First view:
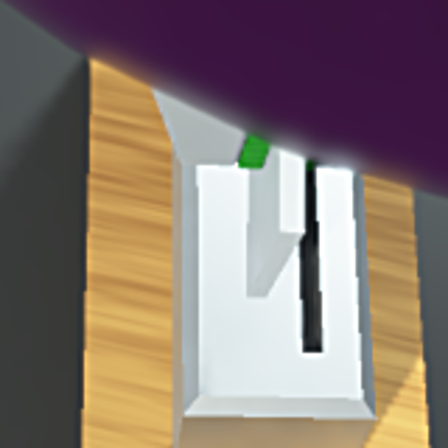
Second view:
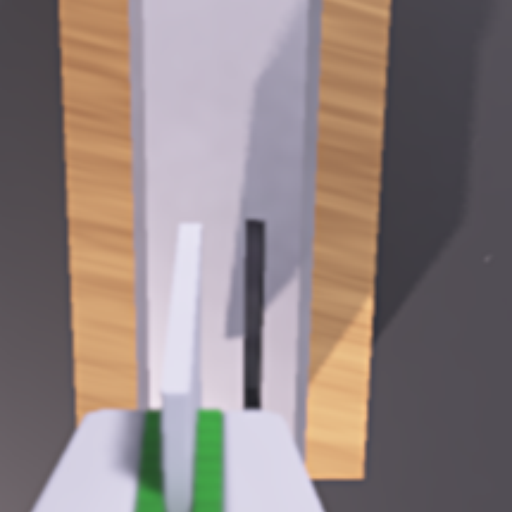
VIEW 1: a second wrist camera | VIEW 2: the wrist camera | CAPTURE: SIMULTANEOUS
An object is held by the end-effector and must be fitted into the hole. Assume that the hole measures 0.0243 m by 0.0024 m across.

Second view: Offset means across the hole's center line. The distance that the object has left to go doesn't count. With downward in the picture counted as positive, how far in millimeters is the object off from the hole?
-2.1 mm

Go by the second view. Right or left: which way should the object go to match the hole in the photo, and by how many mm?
Right, 7.1 mm

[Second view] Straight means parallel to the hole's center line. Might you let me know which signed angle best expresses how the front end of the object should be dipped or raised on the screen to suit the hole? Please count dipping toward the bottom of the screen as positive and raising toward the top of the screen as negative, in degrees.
+15°

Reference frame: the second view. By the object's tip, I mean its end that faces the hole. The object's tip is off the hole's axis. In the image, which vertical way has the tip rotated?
Up

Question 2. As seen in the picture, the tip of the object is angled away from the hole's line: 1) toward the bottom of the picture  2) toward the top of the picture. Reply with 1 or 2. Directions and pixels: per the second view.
2
